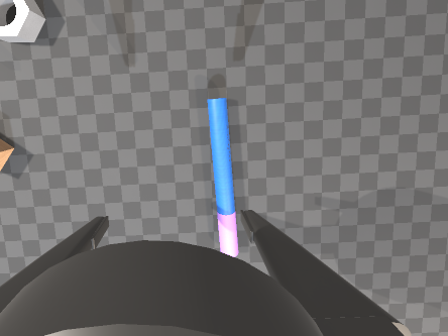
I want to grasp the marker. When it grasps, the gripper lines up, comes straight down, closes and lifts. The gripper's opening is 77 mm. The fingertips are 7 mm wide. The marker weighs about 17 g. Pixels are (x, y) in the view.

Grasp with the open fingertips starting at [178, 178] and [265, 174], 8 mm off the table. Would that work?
Yes.
